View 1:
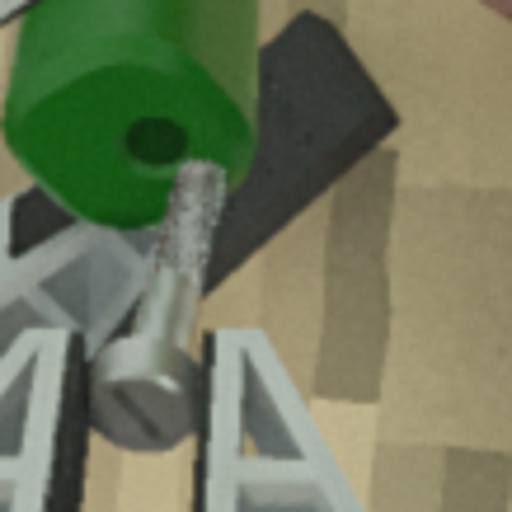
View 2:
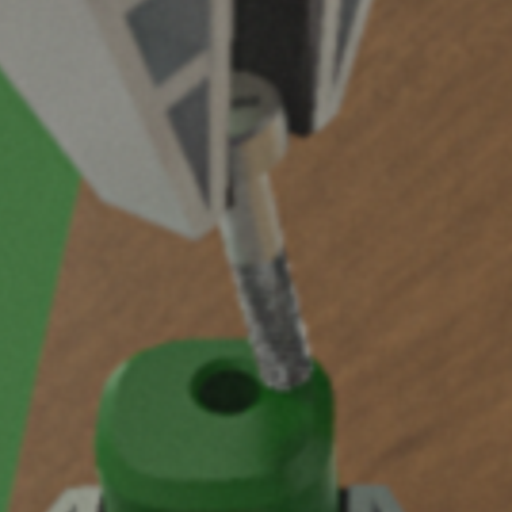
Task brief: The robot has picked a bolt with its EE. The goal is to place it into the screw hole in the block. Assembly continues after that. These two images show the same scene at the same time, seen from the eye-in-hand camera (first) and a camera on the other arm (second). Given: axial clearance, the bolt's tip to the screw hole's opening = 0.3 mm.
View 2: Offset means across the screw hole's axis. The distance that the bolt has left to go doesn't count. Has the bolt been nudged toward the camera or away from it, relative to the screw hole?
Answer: Away from it
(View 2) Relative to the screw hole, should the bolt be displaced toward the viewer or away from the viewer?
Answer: Toward the viewer
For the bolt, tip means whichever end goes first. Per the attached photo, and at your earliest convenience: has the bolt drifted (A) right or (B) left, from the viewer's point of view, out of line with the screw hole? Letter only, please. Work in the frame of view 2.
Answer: A
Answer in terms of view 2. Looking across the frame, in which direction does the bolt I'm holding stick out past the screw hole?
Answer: To the right.
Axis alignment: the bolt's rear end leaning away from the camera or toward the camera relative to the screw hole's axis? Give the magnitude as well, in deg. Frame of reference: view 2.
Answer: Toward, 3°
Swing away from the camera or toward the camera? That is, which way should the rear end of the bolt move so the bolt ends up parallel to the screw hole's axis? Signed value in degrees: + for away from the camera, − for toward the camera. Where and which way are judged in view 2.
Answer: +3
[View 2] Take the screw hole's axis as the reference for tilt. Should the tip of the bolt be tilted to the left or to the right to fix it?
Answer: The tip should be tilted to the left.
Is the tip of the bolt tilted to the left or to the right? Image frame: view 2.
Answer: The tip is tilted to the right.
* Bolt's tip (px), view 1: [202, 179]
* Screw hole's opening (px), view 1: [156, 147]
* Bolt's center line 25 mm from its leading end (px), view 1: [142, 406]
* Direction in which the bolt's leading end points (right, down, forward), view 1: [0.12, -0.71, 0.70]
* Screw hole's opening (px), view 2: [229, 385]
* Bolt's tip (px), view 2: [286, 369]
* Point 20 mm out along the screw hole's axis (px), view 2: [208, 178]
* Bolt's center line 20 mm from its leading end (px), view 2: [236, 174]
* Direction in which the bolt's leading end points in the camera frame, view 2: [0.13, 0.53, 0.84]
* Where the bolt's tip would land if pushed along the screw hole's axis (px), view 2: [286, 372]
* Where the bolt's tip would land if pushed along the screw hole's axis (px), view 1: [202, 176]
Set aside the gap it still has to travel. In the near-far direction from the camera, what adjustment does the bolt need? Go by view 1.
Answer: Move it nearer the camera.
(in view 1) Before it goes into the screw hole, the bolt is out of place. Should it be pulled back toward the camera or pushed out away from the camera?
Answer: Pulled back
